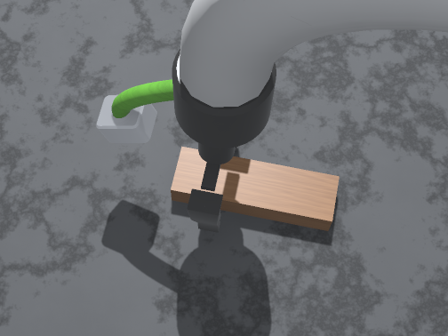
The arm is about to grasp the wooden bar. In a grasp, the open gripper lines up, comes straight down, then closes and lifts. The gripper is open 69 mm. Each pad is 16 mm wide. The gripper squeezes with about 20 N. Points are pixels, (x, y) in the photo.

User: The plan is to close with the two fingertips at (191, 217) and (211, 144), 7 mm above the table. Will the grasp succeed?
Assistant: Yes
